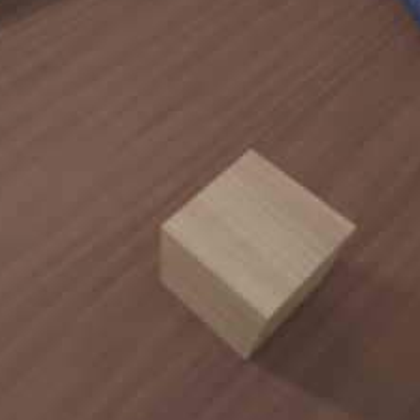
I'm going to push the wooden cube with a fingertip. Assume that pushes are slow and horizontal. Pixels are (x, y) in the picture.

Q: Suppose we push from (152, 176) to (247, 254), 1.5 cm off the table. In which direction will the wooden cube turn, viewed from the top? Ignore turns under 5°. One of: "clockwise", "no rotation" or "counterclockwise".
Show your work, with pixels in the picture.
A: In the picture, it goes mostly right.
The center of mass is at (248, 256). Projected to the push's height, it's at (245, 266).
The push's line passes above the center of mass.
Pushing right, above the center of mass, turns it clockwise.
Answer: clockwise
